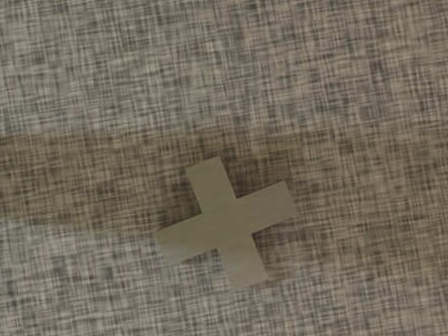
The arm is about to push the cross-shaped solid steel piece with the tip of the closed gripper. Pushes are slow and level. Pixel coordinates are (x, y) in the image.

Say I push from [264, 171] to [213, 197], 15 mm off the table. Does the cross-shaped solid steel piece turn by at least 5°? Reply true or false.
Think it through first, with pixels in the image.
In the image, it goes mostly left.
The center of mass is at [226, 222].
The push's line passes above the center of mass.
Pushing left, above the center of mass, turns it counterclockwise.
Answer: true
